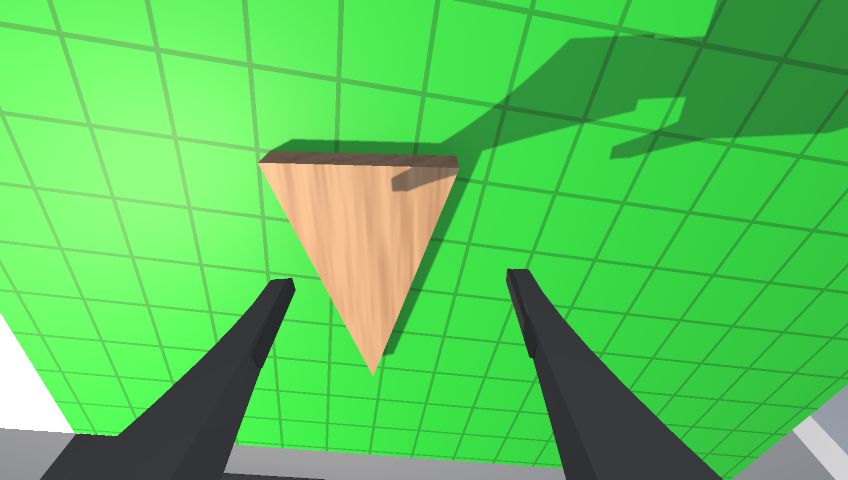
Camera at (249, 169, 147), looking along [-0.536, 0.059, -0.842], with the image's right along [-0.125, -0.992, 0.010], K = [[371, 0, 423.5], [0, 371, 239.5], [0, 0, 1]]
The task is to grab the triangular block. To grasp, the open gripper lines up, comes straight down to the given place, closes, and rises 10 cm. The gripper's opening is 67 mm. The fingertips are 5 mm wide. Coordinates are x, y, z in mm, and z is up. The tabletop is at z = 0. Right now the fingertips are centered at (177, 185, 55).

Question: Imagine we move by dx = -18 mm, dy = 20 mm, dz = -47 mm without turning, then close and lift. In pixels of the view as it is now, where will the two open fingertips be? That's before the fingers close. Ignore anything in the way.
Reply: (294, 251) and (442, 245)

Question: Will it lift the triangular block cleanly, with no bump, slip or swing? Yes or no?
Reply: Yes
